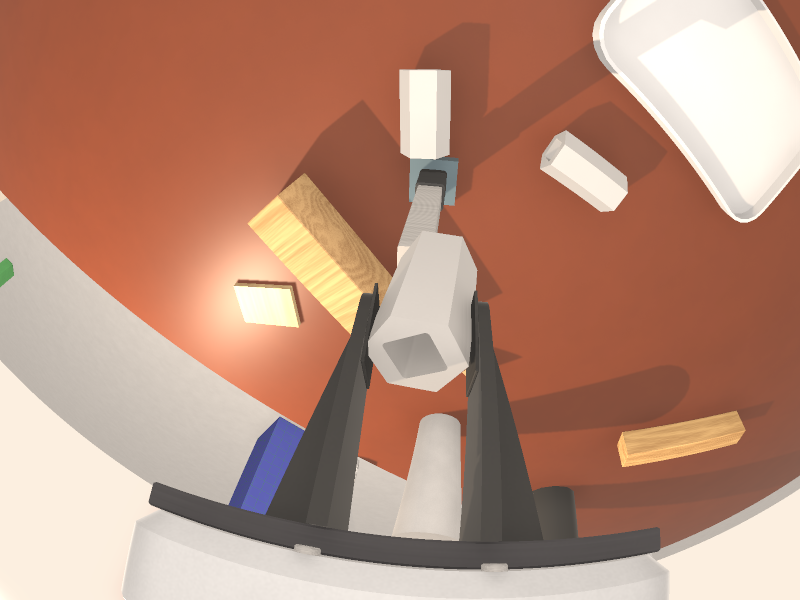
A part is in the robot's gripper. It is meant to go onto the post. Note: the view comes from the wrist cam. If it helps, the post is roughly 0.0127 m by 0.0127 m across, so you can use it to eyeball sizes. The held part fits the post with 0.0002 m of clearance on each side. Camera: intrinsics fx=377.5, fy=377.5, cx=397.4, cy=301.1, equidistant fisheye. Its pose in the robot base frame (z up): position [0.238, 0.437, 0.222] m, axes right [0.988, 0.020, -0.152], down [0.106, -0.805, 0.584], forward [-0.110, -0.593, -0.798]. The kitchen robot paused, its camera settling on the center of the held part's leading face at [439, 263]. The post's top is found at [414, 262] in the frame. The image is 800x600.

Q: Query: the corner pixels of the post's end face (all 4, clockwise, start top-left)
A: [397, 245], [433, 248], [430, 279], [396, 275]
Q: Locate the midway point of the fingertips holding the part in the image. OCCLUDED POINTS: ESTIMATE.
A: [424, 304]
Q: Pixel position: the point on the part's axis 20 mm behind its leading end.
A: [431, 295]
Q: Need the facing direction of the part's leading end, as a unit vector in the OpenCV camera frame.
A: [0.21, -0.57, 0.79]
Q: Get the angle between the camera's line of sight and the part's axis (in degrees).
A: 30.3°
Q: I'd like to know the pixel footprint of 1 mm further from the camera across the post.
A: 2.4
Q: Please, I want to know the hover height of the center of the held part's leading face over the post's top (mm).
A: 2.3 mm
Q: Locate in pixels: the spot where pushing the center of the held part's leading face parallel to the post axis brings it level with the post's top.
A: [439, 260]
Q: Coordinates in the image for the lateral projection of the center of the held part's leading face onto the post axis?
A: [413, 265]
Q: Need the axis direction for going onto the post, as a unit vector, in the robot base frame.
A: [0.00, 0.00, -1.00]
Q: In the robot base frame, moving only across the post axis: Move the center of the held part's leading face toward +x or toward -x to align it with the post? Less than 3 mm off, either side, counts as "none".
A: -x
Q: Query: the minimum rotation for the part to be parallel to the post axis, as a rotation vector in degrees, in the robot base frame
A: [0, 4, 0]
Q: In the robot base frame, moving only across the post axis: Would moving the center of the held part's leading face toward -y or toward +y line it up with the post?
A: -y
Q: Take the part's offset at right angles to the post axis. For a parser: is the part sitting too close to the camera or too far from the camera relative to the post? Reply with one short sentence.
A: It is too close to the camera.
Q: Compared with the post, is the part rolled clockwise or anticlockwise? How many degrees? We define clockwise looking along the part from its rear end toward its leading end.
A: anticlockwise, 28.5°
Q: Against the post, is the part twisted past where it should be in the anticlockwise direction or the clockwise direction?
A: anticlockwise
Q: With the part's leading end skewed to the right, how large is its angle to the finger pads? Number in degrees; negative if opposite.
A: +6.4
